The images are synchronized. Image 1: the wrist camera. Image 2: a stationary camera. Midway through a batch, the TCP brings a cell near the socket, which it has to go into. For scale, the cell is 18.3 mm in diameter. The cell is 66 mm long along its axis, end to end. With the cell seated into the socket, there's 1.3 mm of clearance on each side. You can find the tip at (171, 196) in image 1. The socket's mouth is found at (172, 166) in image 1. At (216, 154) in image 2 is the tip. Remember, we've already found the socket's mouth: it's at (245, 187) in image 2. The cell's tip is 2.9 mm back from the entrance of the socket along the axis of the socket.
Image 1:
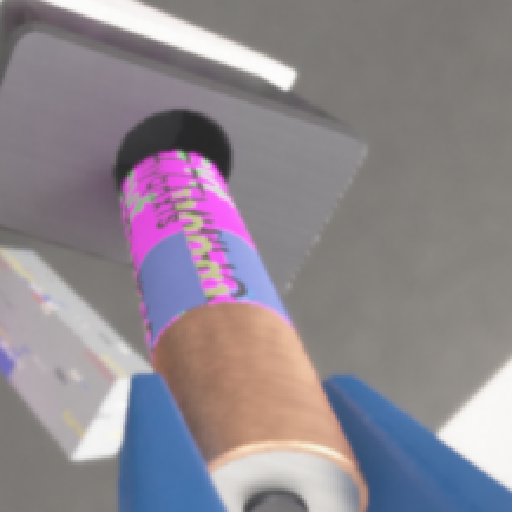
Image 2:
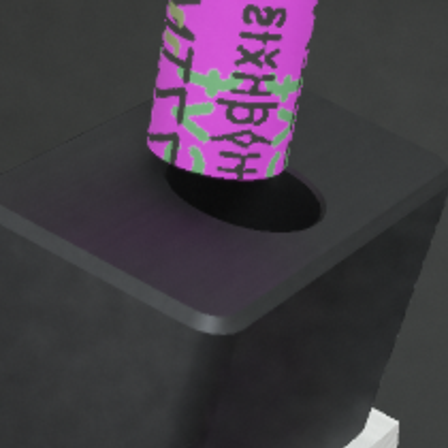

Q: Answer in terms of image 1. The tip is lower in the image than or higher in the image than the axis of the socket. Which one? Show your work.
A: Tip at (171, 196), socket at (172, 166)
Gap along the axis ≈ 2.9 mm
Pushed straight in, it lands at (167, 190)
Its miss has a component of 24.1 px down in the image
Scale that way ≈ 5.08 px/mm
Offset = 24.1 / 5.08 = 4.7 mm
=> Lower
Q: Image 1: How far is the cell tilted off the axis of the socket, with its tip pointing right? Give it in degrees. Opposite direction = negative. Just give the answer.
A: +6
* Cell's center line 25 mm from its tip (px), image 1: (197, 277)
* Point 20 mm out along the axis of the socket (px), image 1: (207, 211)
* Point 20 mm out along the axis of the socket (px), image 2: (286, 48)
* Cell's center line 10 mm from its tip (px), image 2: (229, 80)
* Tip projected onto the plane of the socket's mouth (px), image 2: (211, 174)
